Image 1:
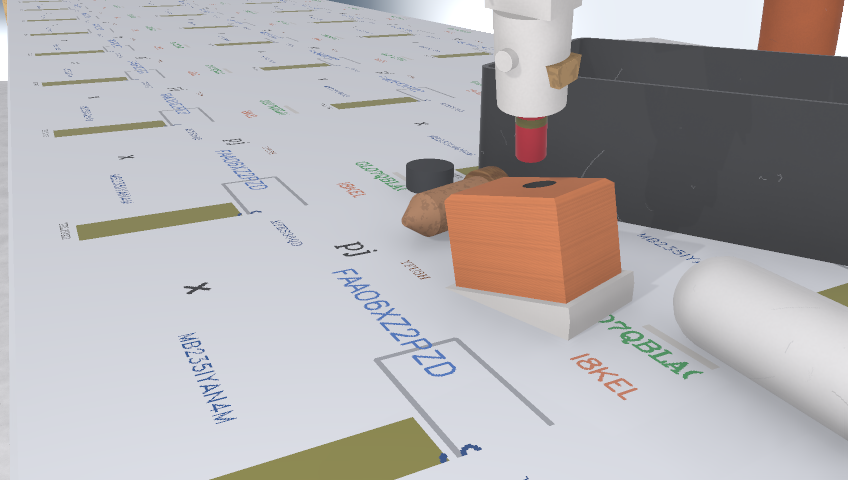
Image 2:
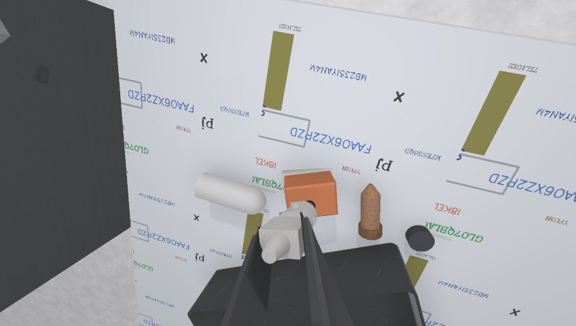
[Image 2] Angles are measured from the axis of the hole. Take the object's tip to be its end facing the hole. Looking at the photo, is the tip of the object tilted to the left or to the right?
To the right.
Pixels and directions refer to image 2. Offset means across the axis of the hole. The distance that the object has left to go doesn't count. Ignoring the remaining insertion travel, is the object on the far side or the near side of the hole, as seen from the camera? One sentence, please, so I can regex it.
It is on the near side.
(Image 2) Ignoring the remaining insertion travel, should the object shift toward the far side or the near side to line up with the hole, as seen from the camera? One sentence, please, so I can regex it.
It should shift toward the far side.
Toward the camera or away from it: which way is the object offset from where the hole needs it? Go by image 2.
Toward
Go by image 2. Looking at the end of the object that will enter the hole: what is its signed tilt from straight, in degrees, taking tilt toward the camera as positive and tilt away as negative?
-15°
